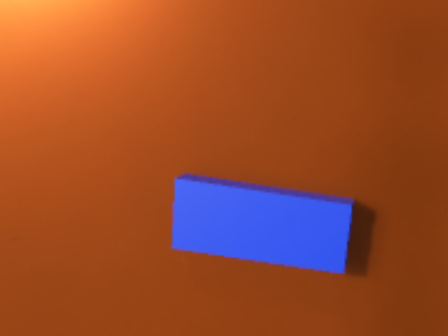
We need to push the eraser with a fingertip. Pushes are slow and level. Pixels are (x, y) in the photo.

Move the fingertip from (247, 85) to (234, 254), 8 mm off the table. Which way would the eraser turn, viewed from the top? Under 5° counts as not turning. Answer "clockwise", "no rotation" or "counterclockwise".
counterclockwise
